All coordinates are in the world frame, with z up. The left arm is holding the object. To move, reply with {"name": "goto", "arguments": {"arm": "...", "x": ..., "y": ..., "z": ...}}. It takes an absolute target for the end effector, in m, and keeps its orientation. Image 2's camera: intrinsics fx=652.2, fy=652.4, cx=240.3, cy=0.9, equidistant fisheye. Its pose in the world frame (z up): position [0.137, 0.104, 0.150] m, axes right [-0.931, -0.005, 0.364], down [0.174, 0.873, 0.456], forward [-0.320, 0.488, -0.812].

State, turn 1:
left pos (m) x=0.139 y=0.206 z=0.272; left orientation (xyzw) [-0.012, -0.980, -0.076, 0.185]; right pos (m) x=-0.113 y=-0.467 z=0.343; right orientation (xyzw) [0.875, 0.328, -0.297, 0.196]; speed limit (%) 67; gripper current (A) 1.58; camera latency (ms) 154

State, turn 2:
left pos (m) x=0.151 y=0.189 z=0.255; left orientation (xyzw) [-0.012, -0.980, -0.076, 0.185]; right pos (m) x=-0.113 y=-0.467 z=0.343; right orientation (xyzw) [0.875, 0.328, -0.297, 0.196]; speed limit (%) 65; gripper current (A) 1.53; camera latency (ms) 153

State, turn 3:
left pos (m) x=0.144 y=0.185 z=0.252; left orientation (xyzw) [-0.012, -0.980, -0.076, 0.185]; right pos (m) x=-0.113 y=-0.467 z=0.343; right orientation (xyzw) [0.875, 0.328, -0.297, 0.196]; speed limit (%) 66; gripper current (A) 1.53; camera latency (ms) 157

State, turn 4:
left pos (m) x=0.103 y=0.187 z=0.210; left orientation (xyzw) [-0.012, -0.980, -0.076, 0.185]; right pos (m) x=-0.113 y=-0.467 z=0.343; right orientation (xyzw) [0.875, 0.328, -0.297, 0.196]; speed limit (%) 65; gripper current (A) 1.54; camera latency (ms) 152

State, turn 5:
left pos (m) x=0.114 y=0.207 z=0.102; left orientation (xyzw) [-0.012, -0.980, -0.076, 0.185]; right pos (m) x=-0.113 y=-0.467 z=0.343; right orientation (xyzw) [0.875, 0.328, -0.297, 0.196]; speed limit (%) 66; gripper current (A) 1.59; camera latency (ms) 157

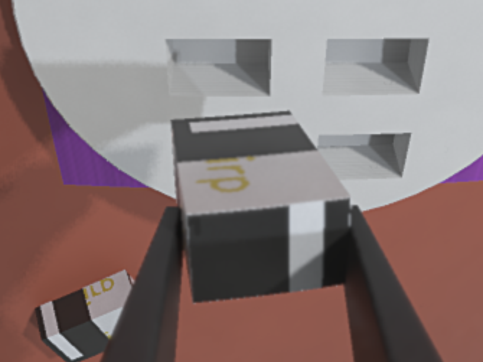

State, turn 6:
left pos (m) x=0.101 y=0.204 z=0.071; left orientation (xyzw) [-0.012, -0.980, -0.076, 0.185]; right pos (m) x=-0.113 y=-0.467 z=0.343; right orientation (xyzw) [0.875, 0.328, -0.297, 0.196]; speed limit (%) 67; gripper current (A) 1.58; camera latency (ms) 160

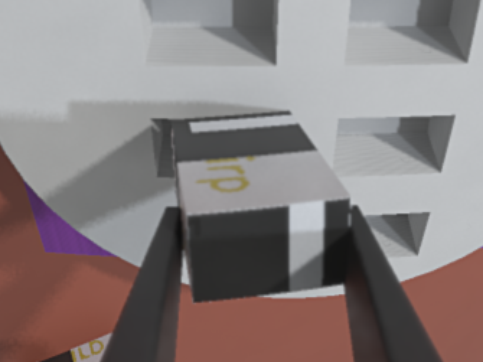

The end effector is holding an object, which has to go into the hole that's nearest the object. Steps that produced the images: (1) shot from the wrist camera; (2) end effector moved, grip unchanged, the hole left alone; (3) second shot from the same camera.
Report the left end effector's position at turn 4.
x=0.103 y=0.187 z=0.210
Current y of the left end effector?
0.204 m
